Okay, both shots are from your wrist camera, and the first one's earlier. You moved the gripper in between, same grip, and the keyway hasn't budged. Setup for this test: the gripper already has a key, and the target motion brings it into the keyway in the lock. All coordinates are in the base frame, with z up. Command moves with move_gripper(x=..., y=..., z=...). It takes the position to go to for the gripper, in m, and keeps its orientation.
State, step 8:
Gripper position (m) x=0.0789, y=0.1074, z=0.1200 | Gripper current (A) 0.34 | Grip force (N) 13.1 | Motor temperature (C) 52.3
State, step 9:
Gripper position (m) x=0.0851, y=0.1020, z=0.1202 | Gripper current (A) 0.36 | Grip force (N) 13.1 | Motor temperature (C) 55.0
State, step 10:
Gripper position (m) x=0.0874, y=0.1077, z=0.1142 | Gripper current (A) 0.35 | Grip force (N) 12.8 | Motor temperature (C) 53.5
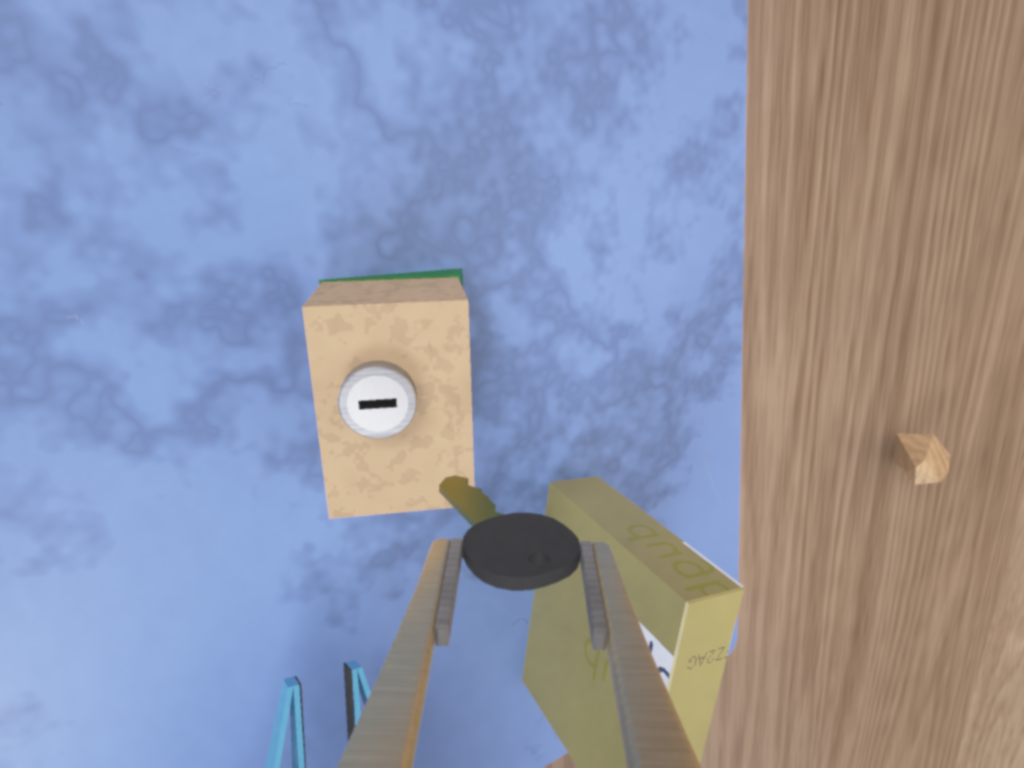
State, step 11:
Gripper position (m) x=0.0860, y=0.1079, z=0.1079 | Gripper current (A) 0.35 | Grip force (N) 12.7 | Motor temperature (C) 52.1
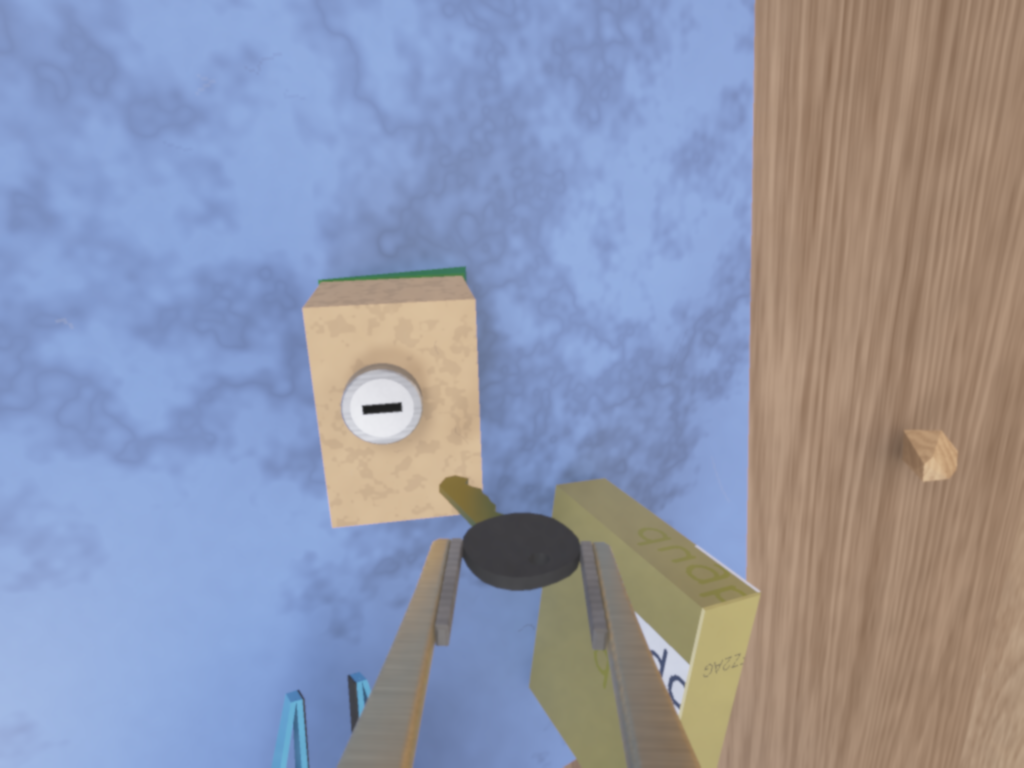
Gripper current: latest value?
0.35 A
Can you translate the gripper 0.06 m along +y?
move_gripper(x=0.0860, y=0.1679, z=0.1079)
